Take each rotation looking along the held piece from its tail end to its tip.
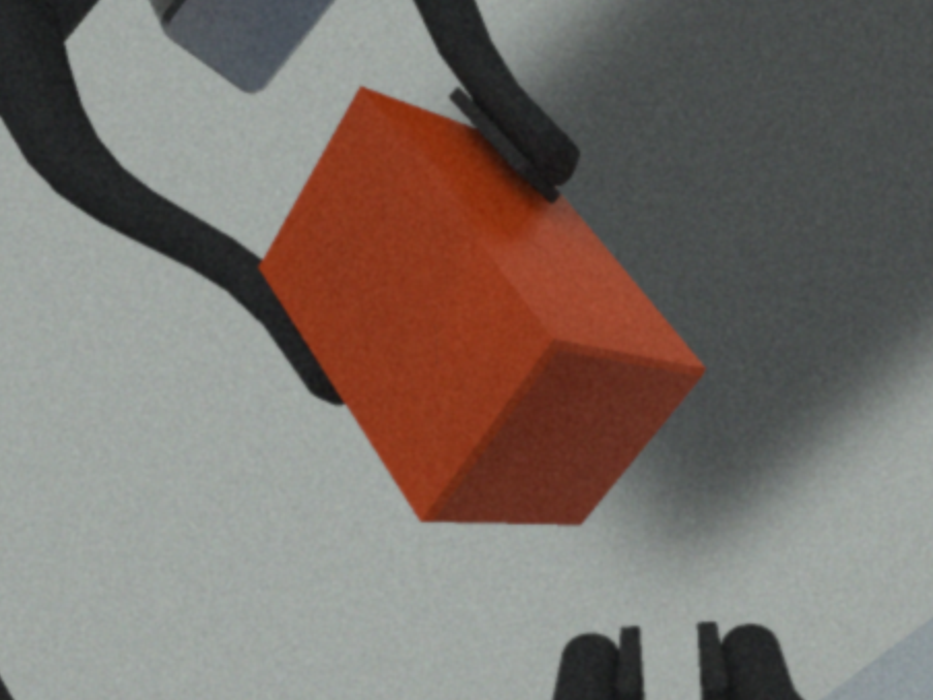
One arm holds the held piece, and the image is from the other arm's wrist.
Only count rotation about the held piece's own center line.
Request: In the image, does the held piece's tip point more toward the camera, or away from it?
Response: Toward

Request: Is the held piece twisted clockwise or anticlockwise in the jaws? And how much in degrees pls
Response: 17 degrees clockwise
